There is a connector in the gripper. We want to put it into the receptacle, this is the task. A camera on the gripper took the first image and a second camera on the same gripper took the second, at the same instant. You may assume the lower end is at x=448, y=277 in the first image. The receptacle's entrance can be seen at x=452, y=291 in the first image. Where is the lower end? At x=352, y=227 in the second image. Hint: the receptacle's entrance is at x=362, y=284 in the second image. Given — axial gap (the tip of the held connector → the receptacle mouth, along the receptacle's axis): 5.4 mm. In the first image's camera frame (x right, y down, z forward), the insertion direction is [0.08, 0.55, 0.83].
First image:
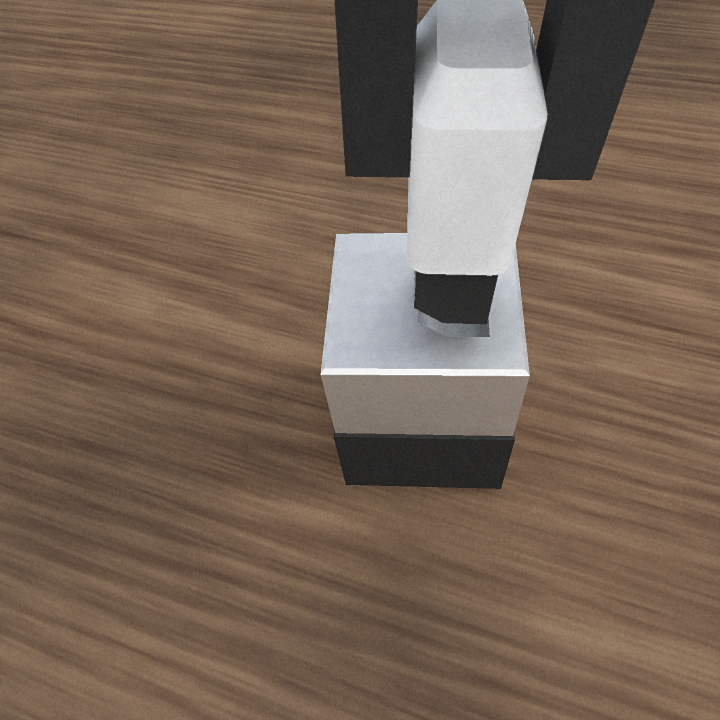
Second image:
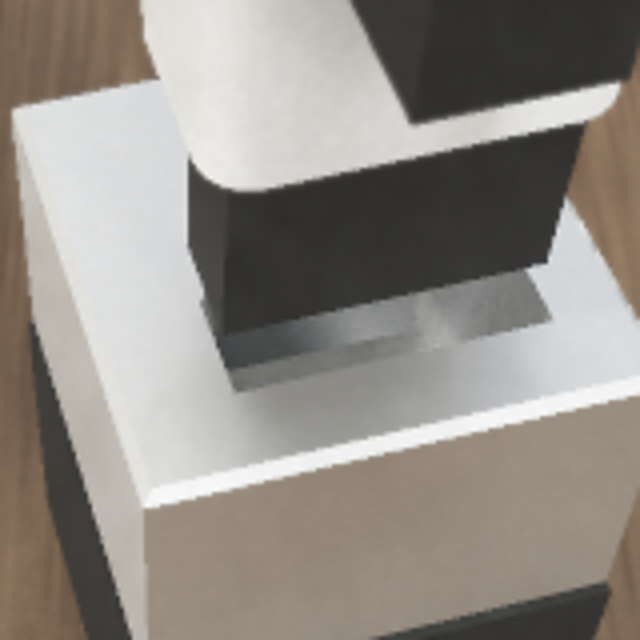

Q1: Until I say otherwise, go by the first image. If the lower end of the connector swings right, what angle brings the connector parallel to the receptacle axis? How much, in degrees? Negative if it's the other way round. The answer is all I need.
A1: 2.8
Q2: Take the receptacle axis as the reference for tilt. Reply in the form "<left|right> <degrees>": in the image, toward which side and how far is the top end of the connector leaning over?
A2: right 2.8
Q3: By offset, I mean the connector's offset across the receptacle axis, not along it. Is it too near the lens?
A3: Yes
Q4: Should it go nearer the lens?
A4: No
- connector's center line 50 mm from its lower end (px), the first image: x=480, y=39
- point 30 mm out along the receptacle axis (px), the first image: x=459, y=179
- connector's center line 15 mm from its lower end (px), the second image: x=373, y=74
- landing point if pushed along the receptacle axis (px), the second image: x=346, y=277
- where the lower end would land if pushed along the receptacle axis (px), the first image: x=447, y=294
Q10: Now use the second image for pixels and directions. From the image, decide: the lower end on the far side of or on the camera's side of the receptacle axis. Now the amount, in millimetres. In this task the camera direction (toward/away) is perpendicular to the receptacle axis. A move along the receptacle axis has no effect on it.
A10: far side, 1 mm
